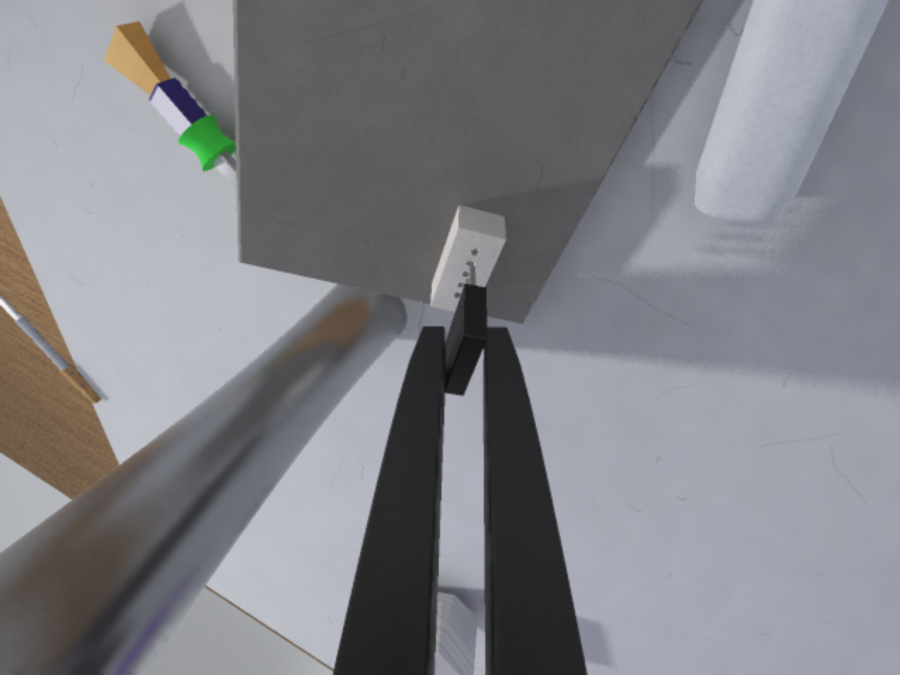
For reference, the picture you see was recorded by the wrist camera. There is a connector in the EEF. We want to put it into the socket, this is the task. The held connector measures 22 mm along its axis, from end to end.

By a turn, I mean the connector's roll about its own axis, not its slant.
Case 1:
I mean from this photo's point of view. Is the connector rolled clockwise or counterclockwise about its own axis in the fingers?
Clockwise
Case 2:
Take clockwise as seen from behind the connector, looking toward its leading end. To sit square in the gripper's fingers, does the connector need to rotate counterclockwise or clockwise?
Counterclockwise
